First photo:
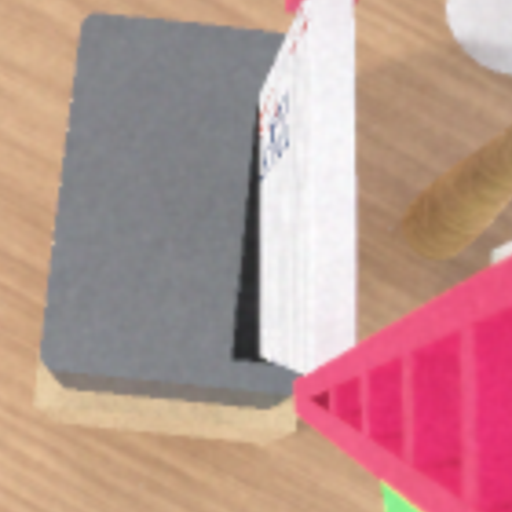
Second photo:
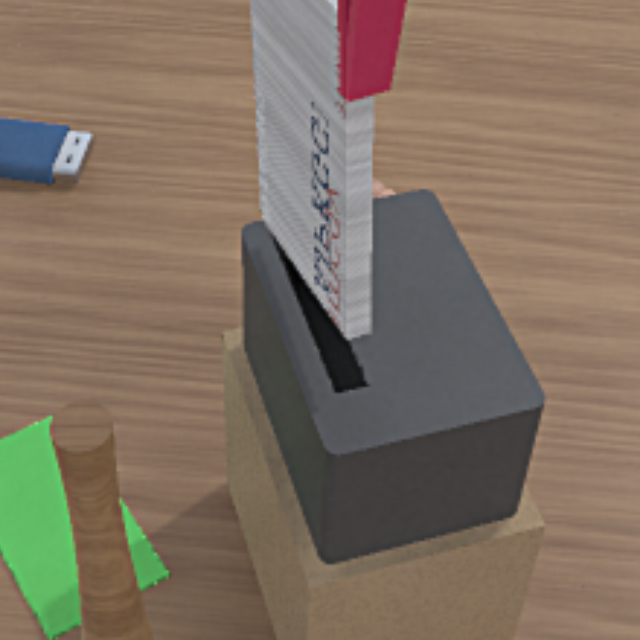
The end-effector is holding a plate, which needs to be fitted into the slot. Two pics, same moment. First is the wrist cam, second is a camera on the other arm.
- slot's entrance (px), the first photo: (264, 231)
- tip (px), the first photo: (275, 224)
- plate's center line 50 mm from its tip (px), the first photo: (306, 200)
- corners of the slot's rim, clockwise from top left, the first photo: (257, 104), (295, 109), (271, 363), (232, 358)
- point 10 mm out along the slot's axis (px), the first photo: (269, 220)
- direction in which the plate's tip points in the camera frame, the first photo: [-0.05, -0.13, 0.99]
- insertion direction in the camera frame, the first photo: [-0.06, 0.01, 1.00]
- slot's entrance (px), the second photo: (317, 305)
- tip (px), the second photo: (312, 272)
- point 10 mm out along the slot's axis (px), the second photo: (318, 277)
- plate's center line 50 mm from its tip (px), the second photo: (308, 90)
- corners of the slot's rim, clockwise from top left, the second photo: (271, 235), (301, 229), (368, 384), (335, 392)
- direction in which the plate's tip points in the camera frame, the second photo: [0.01, 0.79, 0.61]
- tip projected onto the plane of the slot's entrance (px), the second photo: (311, 304)
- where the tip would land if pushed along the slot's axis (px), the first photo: (269, 236)

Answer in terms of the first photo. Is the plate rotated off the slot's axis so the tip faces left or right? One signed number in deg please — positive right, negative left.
1

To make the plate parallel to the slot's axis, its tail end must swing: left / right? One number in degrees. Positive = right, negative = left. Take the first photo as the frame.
1

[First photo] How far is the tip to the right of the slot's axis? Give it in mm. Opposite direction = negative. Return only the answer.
1.1

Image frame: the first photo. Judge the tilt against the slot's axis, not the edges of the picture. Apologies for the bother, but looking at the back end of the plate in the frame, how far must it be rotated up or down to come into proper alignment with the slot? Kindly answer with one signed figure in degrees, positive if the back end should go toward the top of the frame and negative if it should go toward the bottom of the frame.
+8°

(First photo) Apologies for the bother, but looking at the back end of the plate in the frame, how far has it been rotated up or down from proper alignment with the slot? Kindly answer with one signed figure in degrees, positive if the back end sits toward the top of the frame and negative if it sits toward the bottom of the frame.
-8°

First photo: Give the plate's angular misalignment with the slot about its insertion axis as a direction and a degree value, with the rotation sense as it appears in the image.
anticlockwise 6 deg

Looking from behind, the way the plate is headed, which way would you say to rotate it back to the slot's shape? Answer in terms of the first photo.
Clockwise.
